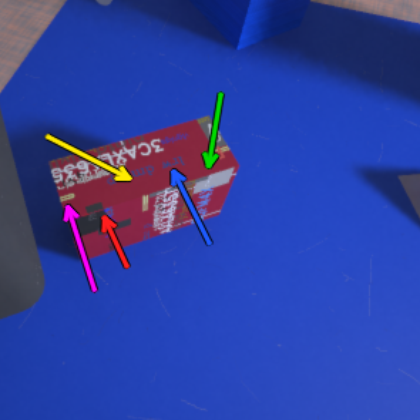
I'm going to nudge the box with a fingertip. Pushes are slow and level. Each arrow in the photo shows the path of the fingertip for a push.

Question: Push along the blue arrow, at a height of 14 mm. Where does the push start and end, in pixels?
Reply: From (209, 243) to (173, 171)

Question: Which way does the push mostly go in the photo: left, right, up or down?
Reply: up

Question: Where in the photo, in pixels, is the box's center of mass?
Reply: (143, 191)

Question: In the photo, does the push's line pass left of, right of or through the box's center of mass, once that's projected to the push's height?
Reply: Right of it

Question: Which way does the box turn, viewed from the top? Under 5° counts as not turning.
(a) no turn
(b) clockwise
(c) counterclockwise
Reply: c
